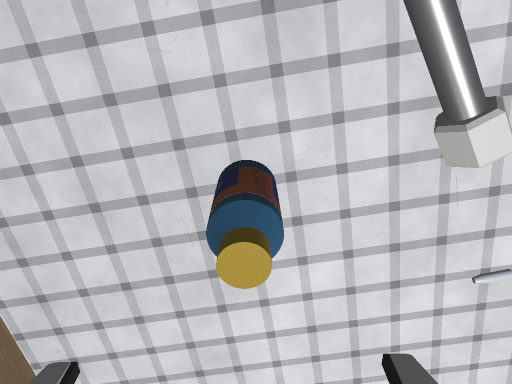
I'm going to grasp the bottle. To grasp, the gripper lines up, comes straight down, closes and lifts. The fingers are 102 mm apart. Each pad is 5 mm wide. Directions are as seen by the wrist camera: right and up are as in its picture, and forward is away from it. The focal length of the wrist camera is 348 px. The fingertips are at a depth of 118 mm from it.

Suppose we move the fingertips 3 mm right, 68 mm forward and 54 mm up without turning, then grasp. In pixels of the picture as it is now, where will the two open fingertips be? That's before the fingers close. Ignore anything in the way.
(150, 200) and (341, 195)

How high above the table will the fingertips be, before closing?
76 mm

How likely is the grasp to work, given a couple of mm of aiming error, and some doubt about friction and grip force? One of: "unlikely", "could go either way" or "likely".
unlikely

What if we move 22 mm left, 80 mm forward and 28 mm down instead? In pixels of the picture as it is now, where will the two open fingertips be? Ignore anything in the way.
(112, 345) and (291, 340)

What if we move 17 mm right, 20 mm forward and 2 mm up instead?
(147, 334) and (405, 327)
